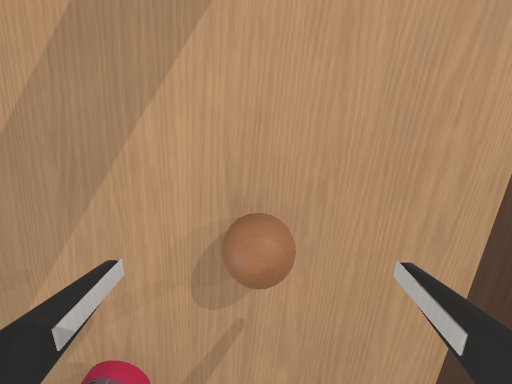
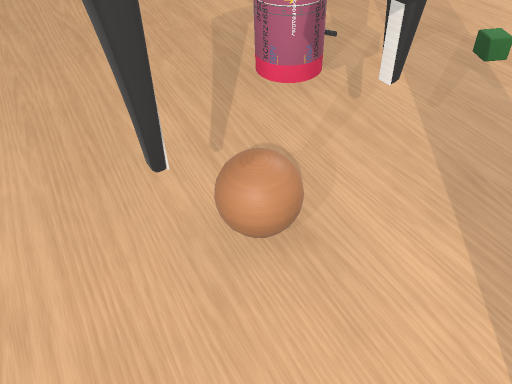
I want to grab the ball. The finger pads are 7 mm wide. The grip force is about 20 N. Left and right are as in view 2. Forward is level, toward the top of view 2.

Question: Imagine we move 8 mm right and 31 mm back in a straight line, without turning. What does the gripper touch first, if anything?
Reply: Nothing
